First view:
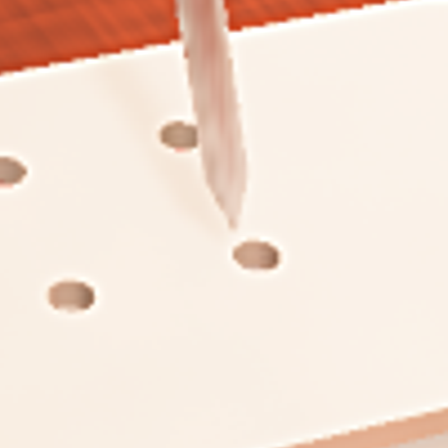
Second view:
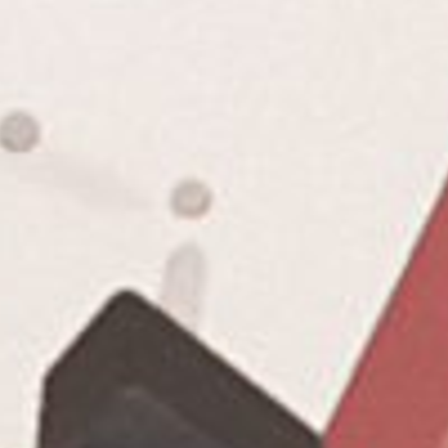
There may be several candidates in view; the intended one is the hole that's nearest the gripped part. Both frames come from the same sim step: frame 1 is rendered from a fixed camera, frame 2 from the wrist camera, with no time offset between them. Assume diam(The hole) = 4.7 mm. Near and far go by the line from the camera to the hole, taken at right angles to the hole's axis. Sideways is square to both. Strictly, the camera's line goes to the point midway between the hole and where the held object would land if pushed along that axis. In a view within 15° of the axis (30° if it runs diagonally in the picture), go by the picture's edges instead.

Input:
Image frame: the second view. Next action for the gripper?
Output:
Swing the gripped part's back end 13 deg right, pivoting on its tip. Shift the gripped part 1.9 mm right and 2.8 mm toward the camera. Then slide it straight in.
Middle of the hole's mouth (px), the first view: x=256, y=255
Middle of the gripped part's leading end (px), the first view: x=234, y=228
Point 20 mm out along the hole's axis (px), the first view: x=276, y=98
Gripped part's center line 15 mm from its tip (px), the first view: x=215, y=103
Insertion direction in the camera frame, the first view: [-0.07, 0.80, 0.60]
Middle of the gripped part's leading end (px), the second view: x=192, y=242
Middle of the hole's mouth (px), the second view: x=190, y=198
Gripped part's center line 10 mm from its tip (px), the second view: x=184, y=278
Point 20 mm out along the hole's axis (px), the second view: x=217, y=247
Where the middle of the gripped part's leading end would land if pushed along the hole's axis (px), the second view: x=186, y=229
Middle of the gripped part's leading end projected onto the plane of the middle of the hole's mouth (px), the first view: x=229, y=268
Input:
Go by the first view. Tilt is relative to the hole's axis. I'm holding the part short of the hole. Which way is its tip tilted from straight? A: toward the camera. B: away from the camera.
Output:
A
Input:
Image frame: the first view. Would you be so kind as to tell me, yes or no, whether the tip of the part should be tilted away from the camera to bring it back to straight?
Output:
Yes
